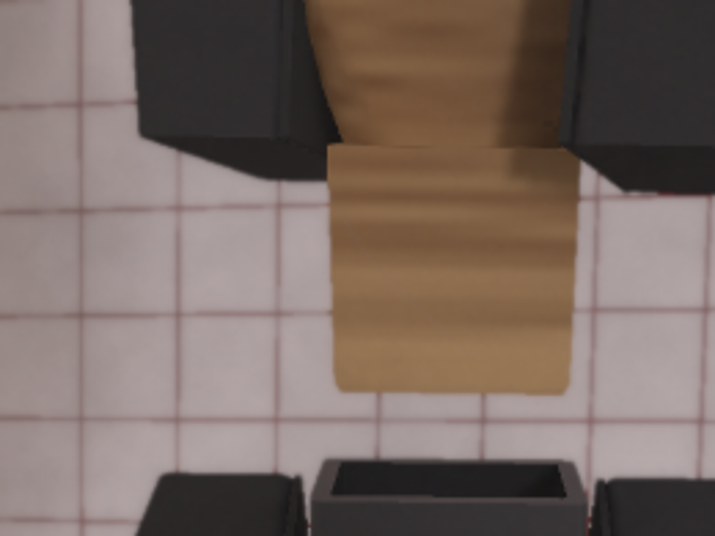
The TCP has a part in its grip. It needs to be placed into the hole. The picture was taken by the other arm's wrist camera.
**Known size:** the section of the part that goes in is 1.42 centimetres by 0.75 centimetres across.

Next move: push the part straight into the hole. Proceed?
Yes. It's lined up and straight, so guide it straight in.
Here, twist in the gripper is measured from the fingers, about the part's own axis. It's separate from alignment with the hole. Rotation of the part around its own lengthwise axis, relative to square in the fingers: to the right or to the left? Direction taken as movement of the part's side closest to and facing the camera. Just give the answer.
right
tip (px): (452,382)
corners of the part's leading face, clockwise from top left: (349,369), (554,372), (563,395), (340,392)
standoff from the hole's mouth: 6 mm
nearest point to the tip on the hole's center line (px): (450,382)
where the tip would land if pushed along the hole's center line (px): (451,479)
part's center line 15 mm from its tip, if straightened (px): (454,121)
